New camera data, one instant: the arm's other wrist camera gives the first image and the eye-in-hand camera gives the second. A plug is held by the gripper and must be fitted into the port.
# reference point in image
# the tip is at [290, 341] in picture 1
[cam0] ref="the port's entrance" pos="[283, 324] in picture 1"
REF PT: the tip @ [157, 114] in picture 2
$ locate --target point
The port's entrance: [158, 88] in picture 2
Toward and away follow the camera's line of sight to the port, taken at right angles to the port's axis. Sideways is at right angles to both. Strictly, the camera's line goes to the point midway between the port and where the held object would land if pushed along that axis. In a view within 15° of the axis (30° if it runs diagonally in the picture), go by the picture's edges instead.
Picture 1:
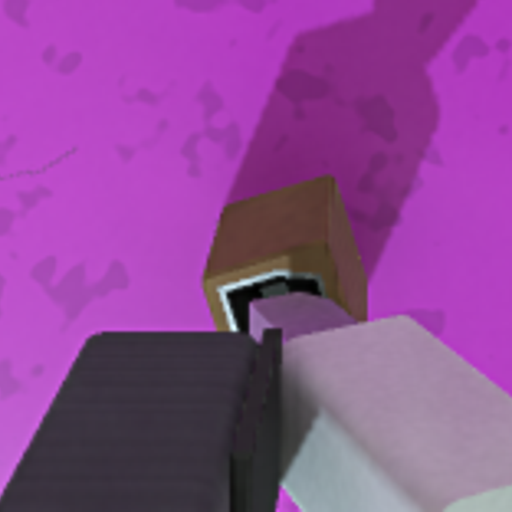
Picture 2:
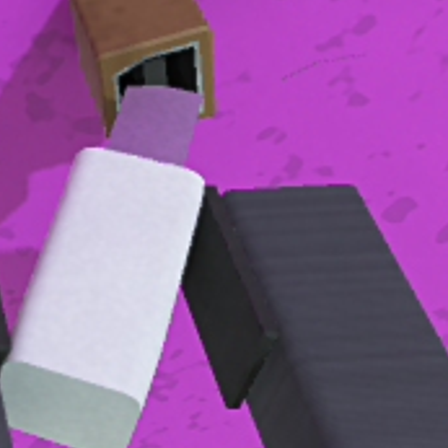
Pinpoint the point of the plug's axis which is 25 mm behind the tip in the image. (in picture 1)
[421, 472]
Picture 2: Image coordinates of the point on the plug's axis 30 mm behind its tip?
[87, 334]
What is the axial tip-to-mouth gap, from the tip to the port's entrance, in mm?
3.8 mm
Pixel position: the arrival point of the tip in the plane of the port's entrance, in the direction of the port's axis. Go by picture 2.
[148, 92]
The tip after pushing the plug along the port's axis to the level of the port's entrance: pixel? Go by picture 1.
[294, 318]
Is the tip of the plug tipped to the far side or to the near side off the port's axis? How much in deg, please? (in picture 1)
Far side, 10.9°
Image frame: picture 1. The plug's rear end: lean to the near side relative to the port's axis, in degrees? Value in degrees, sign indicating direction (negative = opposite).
10.9
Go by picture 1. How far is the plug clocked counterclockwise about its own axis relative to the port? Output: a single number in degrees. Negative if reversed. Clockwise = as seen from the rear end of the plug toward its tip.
-16.6
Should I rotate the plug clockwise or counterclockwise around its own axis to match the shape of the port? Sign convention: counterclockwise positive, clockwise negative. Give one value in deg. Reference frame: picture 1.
16.6
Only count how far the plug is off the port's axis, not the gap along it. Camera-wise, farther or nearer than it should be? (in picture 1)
Nearer
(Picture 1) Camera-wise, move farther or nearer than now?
Farther
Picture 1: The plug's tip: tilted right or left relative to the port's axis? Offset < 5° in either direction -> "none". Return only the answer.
Left
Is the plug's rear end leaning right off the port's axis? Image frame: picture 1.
Yes
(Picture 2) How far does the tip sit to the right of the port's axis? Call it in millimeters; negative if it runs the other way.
-1.1
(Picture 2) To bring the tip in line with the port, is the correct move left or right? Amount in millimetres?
Right, 1.1 mm
